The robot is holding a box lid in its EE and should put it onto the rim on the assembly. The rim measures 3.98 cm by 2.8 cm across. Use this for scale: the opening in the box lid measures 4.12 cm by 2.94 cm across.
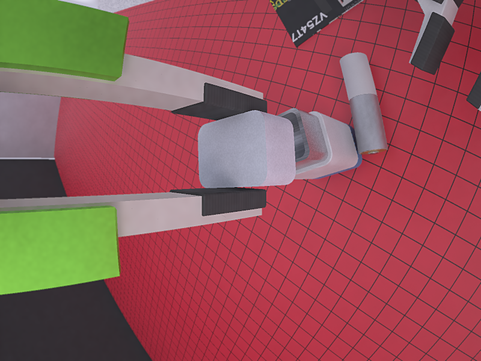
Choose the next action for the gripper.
Twist the box lid 12° counterclockwise, as seen from its rear end. Move the box lid 6.8 mm up in the image and 0.5 mm closer to the camera. Then push it straight on.

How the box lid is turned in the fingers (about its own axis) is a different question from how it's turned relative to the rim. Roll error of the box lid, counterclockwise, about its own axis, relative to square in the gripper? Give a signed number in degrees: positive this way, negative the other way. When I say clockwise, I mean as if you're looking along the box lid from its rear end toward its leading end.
+4

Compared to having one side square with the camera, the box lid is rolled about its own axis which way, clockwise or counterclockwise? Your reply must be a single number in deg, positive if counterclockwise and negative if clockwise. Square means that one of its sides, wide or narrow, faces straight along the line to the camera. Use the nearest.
+10

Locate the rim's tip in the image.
[274, 143]

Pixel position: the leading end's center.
[258, 154]

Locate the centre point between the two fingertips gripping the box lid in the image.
[247, 154]

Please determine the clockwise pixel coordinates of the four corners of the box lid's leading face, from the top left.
[227, 130], [292, 116], [296, 184], [230, 187]

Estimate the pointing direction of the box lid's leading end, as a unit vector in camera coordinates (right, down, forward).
[0.68, -0.02, 0.73]

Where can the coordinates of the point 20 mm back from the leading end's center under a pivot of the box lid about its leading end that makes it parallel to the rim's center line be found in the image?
[230, 152]

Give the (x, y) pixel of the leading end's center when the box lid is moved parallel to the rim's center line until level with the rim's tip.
[271, 155]

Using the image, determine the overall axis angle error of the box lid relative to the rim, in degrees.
0°
